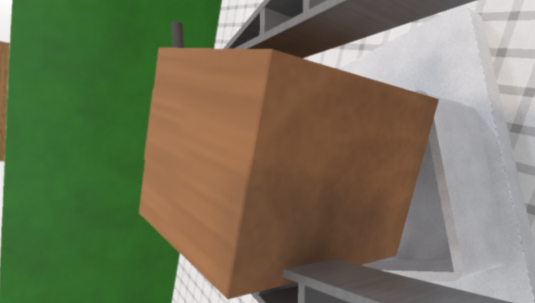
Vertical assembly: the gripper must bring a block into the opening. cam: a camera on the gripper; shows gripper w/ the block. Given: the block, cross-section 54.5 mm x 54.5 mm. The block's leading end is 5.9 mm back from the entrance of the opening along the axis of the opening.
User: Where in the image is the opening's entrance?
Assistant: [363, 193]
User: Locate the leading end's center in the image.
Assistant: [351, 161]
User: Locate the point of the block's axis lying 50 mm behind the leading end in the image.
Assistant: [251, 156]
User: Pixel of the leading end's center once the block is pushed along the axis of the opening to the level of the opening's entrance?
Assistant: [360, 161]
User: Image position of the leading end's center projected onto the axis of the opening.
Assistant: [353, 193]
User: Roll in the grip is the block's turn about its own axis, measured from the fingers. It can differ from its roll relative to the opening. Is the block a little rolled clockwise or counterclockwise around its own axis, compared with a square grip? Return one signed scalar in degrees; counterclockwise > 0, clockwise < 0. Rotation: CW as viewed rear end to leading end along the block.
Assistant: -15
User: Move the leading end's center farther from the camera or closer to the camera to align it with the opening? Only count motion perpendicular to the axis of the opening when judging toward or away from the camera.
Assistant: Closer
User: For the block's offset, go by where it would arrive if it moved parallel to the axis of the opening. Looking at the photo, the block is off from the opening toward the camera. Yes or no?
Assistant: No
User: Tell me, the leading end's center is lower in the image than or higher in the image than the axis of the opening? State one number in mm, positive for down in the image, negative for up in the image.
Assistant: -13
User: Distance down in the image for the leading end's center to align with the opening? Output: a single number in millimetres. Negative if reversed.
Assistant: +13
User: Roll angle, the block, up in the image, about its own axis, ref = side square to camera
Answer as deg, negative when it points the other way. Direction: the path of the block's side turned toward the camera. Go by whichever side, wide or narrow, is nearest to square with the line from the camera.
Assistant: -12
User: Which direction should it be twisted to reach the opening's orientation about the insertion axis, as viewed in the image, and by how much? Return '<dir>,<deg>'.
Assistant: counterclockwise,26
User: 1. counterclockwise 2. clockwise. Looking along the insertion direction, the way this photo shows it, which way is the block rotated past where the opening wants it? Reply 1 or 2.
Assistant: 2
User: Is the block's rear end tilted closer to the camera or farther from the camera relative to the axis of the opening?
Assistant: Closer
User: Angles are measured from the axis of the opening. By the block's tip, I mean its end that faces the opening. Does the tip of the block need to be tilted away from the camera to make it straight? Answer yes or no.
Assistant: no
